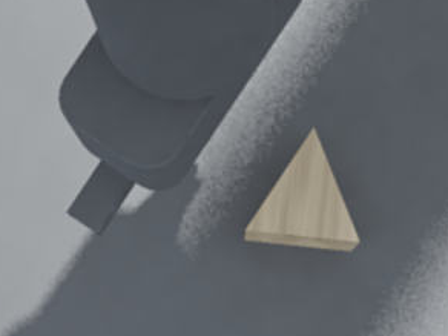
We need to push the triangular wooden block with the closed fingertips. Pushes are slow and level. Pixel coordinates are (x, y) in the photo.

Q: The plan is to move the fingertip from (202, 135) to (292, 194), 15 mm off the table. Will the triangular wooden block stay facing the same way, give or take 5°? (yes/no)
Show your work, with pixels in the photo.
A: In the photo, it goes mostly right.
The center of mass is at (303, 206).
The push's line passes through the center of mass.
Pushing right, through the center of mass, slides it with almost no turn.
Answer: yes
